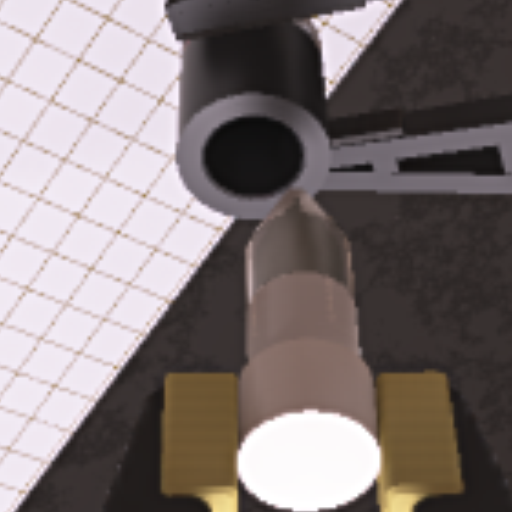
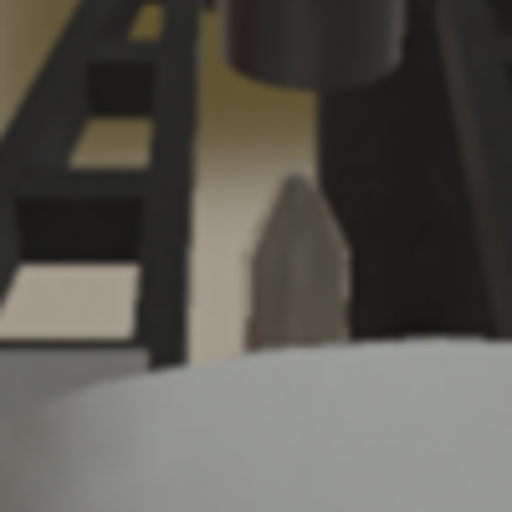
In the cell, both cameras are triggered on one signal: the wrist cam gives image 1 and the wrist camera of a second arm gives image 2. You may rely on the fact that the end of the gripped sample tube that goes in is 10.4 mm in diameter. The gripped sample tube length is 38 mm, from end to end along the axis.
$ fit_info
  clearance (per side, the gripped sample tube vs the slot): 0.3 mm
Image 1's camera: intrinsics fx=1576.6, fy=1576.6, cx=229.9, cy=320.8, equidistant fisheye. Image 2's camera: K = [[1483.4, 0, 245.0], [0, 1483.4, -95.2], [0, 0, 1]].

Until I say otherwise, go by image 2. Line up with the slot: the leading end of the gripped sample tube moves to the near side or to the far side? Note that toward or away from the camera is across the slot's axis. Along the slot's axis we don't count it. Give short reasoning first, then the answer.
Image 2: tip at (296, 172), slot at (309, 48)
Image 1: tip at (295, 197), slot at (253, 158)
Let g be the gap along the axis, d the offset away from image 2's camera, and s the offset to the right in image 2
s ≈ -1.0 mm
In image 2 it looks 11.8 mm out along the axis: 0.9 g - 0.44 d = 11.8
In image 1 it looks 4.4 mm across the axis (right is positive): -0.95 d + 0.32 s = 4.4
Solving: g = 10.7 mm, d = -5.0 mm
=> Far side
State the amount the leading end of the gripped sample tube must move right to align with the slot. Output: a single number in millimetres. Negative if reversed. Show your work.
Tip at (296, 172), slot at (309, 48)
Gap along the axis ≈ 10.7 mm
Pushed straight in, it lands at (298, 72)
Its miss has a component of 11.1 px left
Scale that way ≈ 10.55 px/mm
Offset = 11.1 / 10.55 = 1.1 mm
=> +1.1
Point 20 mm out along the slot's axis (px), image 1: (255, 273)
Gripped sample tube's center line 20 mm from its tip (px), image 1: (302, 323)
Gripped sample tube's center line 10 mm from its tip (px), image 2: (295, 260)
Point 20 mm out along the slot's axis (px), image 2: (306, 226)
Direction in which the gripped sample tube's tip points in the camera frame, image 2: [0.00, -0.94, -0.35]
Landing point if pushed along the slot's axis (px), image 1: (292, 139)
